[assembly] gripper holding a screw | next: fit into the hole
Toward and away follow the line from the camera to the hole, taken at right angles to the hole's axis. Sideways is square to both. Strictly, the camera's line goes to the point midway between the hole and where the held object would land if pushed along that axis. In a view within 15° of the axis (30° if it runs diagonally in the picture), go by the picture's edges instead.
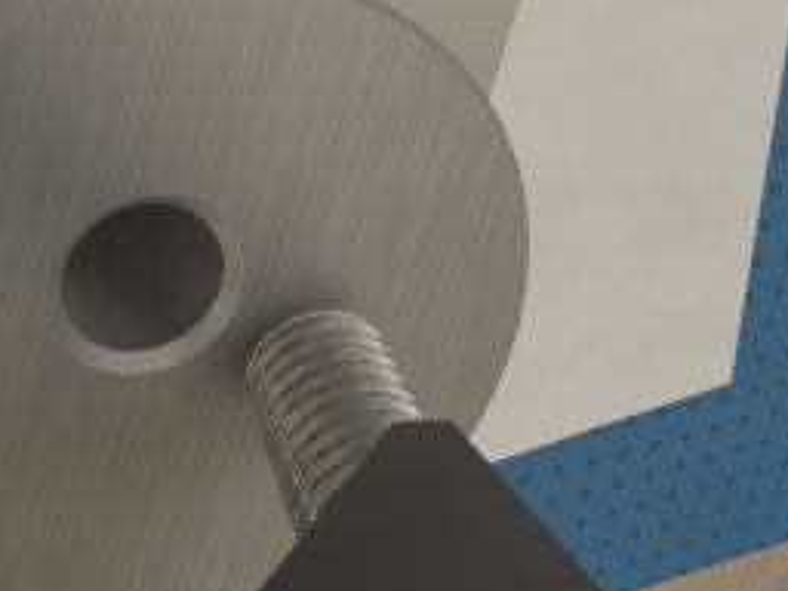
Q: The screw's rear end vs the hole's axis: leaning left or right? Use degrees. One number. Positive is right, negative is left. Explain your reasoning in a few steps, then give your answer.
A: Tip at (315, 367)
10 mm back along its center line: (335, 415)
If it were straight, that would be at (346, 408)
The difference has a component of 13.0 px left
At about 7.97 px/mm, that's 13.0 / 7.97 = 1.6 mm
Its rear end leans asin(1.6 / 10) = 9° that way, so its tip points right
Answer: -9
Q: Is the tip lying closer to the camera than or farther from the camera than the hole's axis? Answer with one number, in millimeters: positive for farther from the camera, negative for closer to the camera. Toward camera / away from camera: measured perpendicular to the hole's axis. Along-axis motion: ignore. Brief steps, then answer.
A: Tip at (315, 367), hole at (149, 287)
Gap along the axis ≈ 2.8 mm
Pushed straight in, it lands at (306, 356)
Its miss has a component of 146.7 px farther from the camera
Scale that way ≈ 6.33 px/mm
Offset = 146.7 / 6.33 = 23.2 mm
Answer: 23.2
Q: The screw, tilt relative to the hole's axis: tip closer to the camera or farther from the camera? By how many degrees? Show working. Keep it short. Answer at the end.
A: If it were straight, the screw would be seen about 41° from end-on
It's seen about 41° from end-on
Its rear end leans 41 - 41 = 0°
Answer: 0°
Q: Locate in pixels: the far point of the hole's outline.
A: (191, 341)
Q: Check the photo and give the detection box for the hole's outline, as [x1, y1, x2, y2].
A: [64, 210, 229, 359]
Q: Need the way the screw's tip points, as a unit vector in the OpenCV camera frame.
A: [-0.33, -0.57, 0.75]
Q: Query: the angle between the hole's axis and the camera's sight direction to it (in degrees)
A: 33
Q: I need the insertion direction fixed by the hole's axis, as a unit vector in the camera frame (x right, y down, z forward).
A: [-0.47, -0.48, 0.74]
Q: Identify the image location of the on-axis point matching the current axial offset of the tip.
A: (156, 298)
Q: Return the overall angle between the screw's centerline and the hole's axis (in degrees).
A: 9
